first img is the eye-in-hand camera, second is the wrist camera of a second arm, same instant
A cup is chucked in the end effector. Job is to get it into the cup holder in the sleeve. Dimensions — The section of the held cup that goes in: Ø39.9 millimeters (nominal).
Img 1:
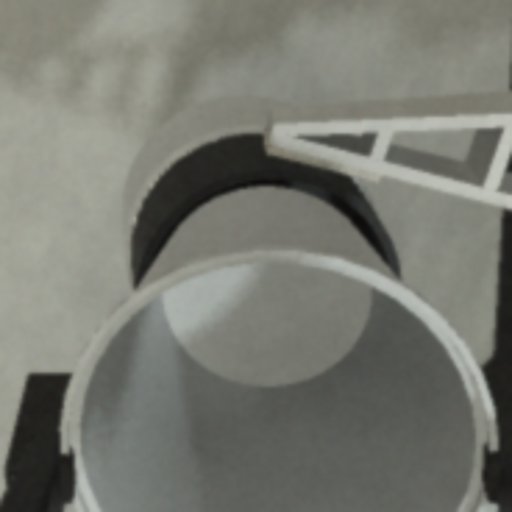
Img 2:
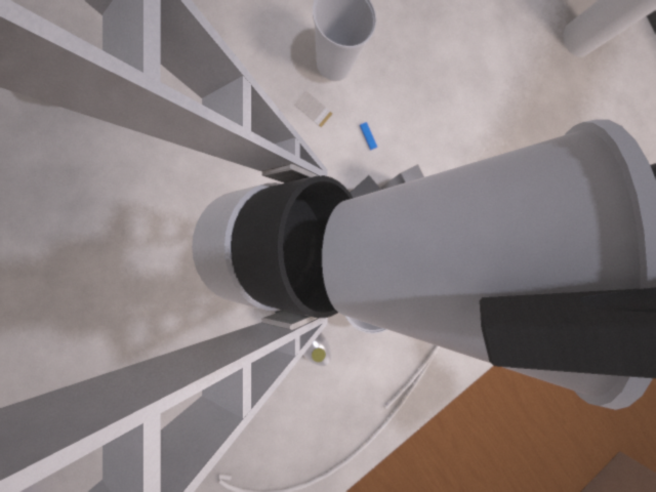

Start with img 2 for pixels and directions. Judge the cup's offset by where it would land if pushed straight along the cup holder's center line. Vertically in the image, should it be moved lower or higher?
Higher
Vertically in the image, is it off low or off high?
Low
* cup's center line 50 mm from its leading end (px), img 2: [536, 259]
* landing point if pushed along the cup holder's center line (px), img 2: [335, 257]
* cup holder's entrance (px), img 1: [268, 296]
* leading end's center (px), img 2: [352, 257]
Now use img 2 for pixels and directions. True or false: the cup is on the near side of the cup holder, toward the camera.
False
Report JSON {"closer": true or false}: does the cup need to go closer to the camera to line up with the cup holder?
{"closer": true}
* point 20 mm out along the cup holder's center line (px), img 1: [284, 342]
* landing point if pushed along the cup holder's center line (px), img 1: [260, 275]
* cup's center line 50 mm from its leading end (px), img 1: [272, 425]
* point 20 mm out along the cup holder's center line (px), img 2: [382, 247]
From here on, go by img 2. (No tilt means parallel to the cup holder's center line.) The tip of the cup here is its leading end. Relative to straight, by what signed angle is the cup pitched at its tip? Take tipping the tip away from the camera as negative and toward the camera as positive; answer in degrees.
+7°
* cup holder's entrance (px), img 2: [331, 246]
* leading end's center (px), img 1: [266, 290]
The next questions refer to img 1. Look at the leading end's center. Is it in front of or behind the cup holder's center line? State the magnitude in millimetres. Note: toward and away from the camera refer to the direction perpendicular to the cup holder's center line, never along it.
in front, 4.6 mm
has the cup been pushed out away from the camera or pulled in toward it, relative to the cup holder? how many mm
pulled in toward the camera, 4.6 mm
